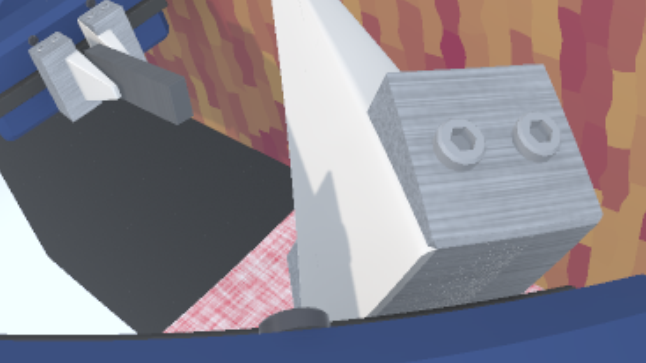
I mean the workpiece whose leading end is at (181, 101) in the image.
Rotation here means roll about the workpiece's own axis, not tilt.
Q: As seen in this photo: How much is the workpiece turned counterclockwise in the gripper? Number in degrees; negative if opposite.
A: -10
